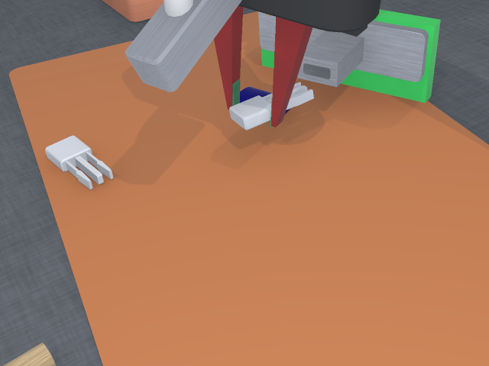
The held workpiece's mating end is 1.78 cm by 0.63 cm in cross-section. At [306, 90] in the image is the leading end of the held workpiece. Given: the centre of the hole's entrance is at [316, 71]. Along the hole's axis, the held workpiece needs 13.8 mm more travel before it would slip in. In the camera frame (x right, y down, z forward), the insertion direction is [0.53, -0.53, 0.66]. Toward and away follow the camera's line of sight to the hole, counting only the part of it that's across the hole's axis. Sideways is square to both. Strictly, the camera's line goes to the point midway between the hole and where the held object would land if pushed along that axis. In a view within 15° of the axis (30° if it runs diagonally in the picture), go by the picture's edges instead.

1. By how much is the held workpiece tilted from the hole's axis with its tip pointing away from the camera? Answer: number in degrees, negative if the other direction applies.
-24
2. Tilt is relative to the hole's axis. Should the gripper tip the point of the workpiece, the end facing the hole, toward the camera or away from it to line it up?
Away from it
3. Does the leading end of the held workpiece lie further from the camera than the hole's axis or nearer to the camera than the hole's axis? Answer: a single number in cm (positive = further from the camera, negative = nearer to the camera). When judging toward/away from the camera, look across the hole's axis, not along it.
0.55
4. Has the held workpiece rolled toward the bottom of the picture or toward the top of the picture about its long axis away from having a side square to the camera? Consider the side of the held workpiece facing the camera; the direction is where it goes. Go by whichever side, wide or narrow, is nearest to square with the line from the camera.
down
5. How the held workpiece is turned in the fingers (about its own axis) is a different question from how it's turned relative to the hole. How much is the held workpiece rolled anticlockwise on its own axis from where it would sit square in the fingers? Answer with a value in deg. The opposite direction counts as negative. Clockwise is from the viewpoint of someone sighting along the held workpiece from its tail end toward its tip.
14
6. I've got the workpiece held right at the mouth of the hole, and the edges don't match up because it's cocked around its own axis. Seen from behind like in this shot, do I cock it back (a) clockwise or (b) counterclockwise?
a
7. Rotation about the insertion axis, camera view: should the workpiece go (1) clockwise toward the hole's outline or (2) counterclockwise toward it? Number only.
1
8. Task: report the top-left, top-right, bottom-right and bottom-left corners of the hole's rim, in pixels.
[303, 62], [330, 68], [330, 79], [303, 73]
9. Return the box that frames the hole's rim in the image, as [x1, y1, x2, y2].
[303, 62, 330, 79]
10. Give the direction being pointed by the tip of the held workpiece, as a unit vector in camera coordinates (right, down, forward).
[0.87, -0.39, 0.30]
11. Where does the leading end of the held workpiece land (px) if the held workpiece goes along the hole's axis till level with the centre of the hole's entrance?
[316, 80]
